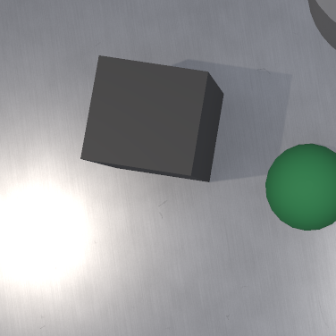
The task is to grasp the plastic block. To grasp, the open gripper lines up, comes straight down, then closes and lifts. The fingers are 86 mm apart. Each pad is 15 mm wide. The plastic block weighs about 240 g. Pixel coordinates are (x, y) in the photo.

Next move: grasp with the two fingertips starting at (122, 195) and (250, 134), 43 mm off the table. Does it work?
No
